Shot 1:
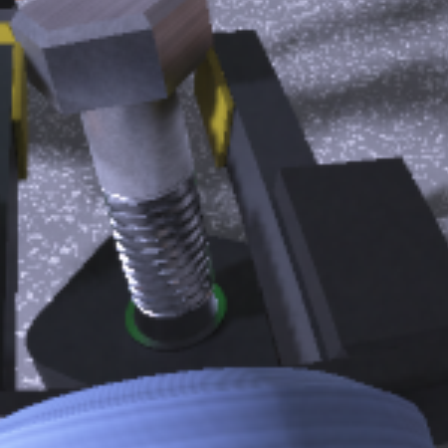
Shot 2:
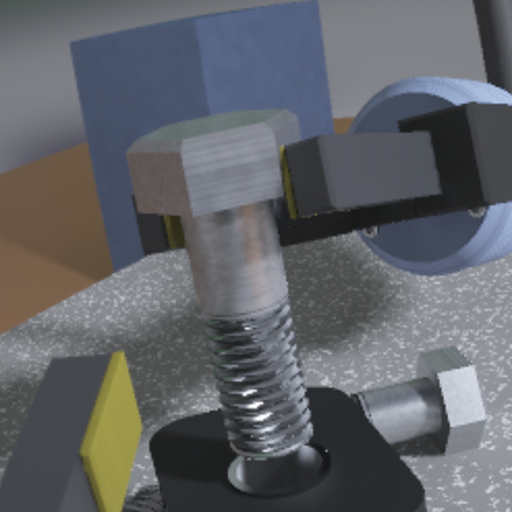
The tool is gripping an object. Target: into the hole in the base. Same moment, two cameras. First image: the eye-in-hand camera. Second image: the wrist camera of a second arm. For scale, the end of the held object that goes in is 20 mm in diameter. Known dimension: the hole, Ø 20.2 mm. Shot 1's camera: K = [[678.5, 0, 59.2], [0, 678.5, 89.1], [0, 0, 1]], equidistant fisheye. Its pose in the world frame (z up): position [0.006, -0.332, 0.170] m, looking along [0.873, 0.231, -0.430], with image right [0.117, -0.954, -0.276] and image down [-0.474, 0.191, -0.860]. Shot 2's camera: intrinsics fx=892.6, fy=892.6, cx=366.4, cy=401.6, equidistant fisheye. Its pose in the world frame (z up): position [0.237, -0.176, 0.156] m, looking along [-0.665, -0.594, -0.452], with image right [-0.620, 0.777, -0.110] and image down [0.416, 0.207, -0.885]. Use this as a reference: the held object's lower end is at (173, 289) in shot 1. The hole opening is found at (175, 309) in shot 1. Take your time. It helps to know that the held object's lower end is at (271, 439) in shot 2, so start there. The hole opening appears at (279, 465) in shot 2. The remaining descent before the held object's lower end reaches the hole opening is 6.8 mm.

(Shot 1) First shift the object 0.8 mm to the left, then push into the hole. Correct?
Yes. It's already straight, so go ahead.

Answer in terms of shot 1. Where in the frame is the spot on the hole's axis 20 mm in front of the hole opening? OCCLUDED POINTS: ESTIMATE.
(159, 249)

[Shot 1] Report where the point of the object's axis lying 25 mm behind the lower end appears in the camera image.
(154, 206)

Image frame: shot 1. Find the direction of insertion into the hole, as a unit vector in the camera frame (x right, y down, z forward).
[0.28, 0.86, 0.43]

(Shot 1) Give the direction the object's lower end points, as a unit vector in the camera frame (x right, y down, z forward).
[0.26, 0.87, 0.43]

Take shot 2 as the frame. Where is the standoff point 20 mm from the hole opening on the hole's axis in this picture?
(265, 389)

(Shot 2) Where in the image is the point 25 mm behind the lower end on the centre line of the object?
(251, 340)

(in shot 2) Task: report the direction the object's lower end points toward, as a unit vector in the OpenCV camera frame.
[0.13, 0.89, 0.45]

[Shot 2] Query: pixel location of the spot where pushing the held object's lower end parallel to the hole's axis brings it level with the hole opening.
(276, 464)

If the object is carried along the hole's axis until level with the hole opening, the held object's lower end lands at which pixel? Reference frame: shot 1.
(178, 309)

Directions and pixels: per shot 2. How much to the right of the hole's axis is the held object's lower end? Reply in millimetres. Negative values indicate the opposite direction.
-0.6

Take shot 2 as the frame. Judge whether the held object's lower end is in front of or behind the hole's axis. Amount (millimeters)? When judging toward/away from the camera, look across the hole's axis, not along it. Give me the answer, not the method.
0.6 mm behind
